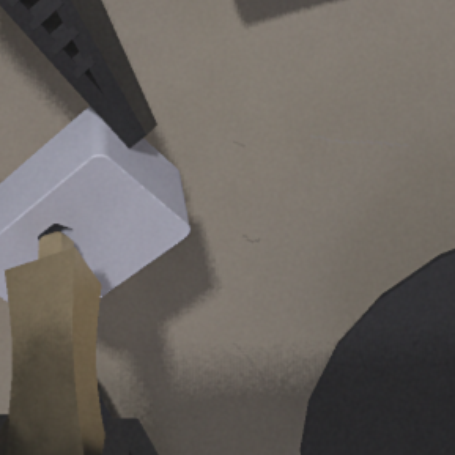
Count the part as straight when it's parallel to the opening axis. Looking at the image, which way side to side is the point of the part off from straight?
Left
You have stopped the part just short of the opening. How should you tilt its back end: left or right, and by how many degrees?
Left, 2°
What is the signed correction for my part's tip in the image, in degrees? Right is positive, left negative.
2°
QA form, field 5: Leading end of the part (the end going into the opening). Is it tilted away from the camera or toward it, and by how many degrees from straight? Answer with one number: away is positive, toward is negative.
-5°
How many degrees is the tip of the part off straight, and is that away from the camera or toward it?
5°, toward the camera
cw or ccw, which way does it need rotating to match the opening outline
ccw
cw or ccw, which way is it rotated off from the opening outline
cw
